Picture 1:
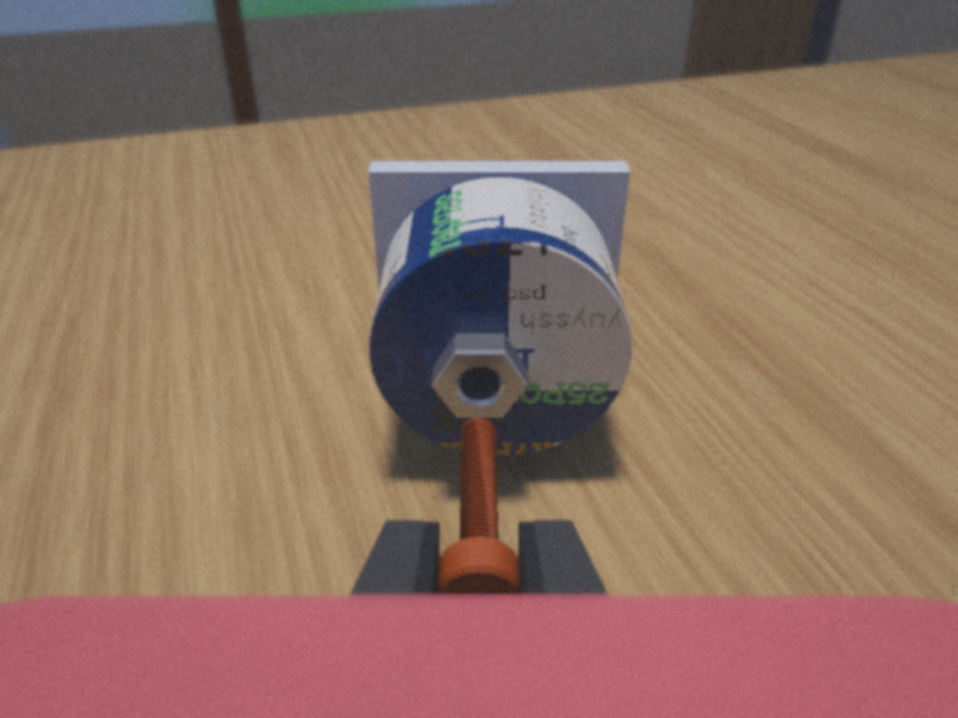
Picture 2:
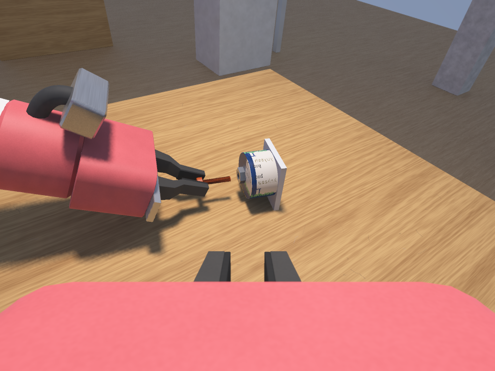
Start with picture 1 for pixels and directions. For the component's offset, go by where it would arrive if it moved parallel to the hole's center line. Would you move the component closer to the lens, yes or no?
Yes
